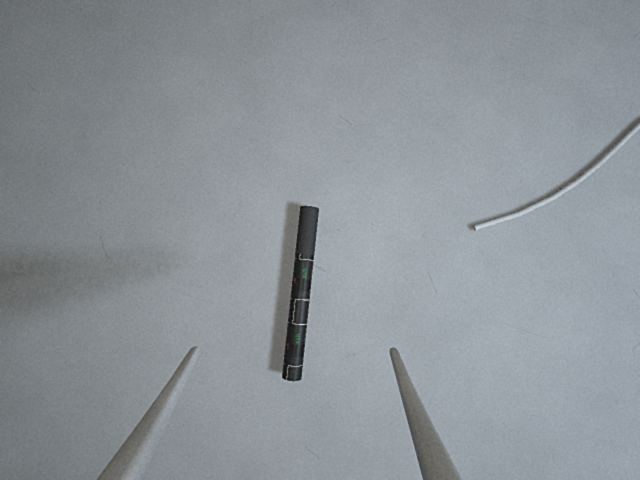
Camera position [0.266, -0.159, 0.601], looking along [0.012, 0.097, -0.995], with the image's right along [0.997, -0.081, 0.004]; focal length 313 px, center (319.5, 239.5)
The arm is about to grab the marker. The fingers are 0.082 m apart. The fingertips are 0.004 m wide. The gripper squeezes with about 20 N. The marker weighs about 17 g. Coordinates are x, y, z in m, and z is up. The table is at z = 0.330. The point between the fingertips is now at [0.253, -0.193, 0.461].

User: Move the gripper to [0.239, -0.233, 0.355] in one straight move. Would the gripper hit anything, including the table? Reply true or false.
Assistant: false

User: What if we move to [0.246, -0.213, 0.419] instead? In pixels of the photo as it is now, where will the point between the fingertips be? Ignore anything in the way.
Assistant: [291, 368]
